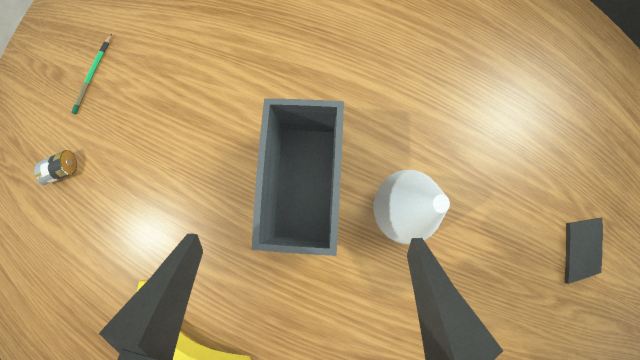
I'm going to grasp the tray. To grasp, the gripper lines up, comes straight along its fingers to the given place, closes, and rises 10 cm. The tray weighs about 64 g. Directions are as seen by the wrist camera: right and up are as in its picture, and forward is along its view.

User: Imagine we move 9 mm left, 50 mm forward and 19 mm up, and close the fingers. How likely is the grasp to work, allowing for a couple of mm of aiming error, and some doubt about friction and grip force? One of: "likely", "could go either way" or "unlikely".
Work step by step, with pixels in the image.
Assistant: Open fingertips: (215, 199) and (373, 201)
Their height above the table: 37 mm
Way in: clear.
The fingers overlap it by 33 mm from their tips.
Width at the pads: 50 mm
Once gripped, the pads press on it head-on.
Weight: about 64 g
Center of mass: (302, 180)
The pads can hold that.
Answer: likely
